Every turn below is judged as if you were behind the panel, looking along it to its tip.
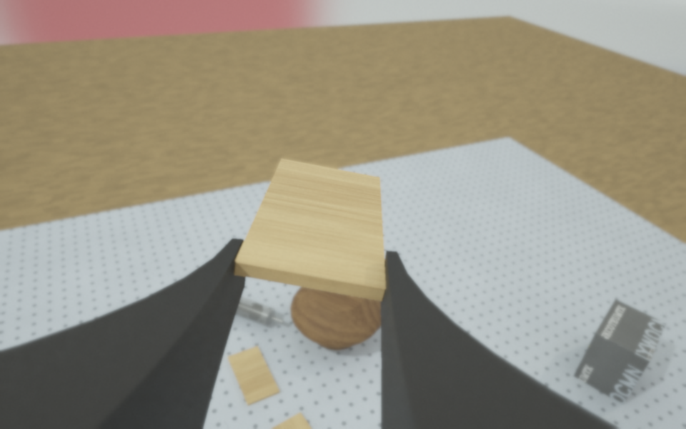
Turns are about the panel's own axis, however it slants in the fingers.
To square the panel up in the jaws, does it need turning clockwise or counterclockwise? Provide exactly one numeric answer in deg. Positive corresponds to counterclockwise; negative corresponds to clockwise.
+7
